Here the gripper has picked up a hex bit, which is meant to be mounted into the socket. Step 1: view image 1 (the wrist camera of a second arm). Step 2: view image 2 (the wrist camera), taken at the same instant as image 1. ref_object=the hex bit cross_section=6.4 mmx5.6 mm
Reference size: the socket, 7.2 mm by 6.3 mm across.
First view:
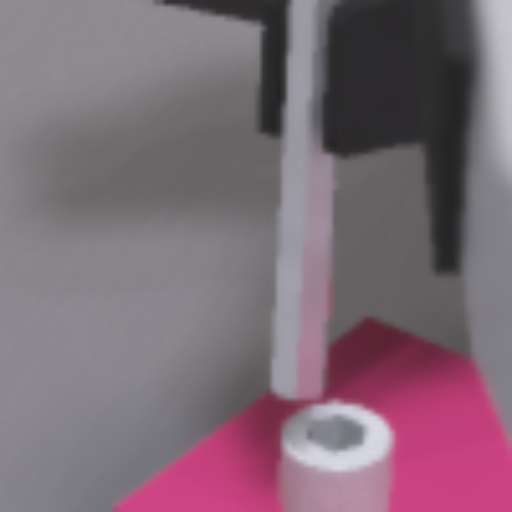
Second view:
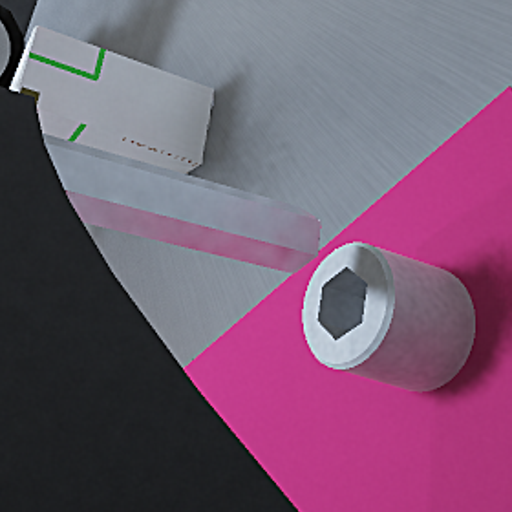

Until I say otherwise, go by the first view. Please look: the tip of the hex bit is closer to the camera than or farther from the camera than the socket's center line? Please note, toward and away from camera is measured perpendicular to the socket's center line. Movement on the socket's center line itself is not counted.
Closer
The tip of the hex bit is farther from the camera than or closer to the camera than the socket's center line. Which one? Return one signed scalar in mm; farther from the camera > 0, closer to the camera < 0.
-0.7
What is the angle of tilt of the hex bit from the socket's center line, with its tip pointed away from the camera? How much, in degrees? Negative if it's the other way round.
-9
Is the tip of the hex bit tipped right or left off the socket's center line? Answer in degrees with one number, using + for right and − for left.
-1
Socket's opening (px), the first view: (336, 433)
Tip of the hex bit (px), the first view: (298, 390)
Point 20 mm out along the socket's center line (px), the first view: (341, 278)
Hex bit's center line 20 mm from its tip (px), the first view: (307, 219)
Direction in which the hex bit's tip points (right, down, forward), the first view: [-0.04, 0.95, 0.30]
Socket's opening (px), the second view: (341, 302)
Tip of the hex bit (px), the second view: (300, 240)
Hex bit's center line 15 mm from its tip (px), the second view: (161, 204)
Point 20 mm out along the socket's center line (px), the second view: (149, 242)
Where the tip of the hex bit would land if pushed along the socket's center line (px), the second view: (355, 259)
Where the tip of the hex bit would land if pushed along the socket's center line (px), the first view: (296, 435)
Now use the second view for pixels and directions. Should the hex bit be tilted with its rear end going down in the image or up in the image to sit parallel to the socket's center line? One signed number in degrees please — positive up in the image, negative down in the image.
3
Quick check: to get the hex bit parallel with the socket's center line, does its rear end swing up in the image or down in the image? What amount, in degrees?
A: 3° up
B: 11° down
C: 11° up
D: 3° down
A
